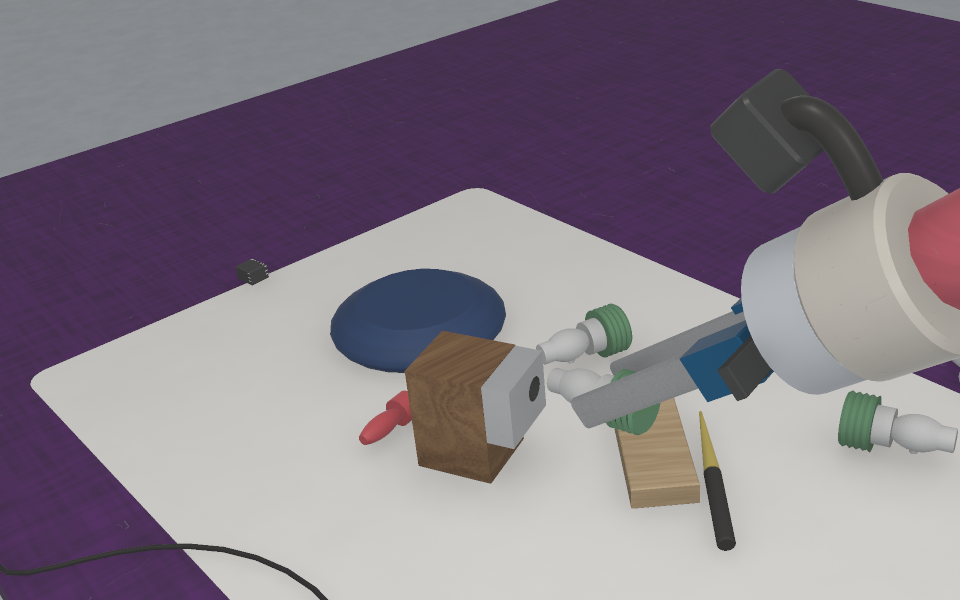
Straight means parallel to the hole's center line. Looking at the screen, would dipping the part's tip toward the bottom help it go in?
Yes

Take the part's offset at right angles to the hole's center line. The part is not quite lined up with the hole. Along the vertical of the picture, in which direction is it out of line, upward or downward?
Upward

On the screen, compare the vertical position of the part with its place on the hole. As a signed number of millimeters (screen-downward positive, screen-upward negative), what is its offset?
-7 mm

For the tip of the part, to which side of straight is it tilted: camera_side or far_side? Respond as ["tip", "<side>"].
["tip", "far_side"]

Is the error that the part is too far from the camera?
No

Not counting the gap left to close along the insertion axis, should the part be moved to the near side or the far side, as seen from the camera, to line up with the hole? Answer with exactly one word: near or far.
far
